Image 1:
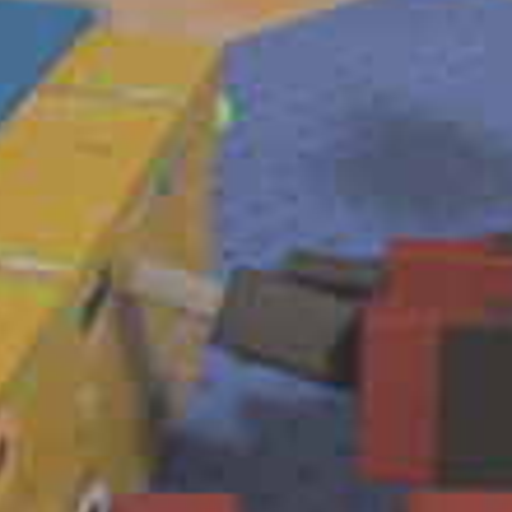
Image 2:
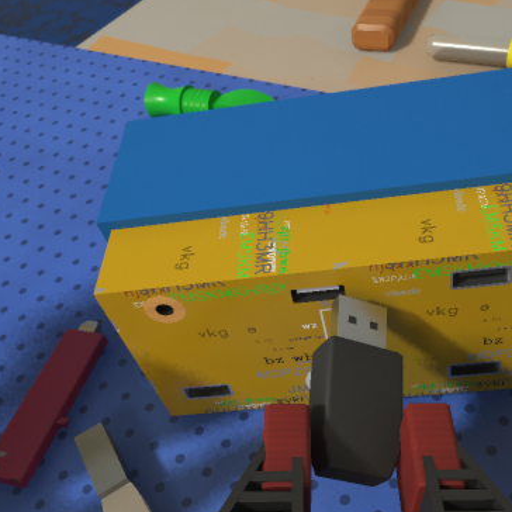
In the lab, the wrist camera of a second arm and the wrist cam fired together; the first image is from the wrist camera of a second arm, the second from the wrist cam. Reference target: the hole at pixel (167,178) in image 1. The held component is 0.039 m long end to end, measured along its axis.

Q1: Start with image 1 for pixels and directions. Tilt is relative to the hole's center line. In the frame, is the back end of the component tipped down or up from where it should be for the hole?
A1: down
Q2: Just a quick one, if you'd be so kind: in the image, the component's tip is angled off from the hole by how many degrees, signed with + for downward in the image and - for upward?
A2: -10°
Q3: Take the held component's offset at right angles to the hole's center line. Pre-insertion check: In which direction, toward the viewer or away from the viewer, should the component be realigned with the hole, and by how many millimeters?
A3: Away from the viewer, 24 mm
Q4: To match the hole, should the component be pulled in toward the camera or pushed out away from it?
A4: Pushed out
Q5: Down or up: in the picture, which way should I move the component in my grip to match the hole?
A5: up
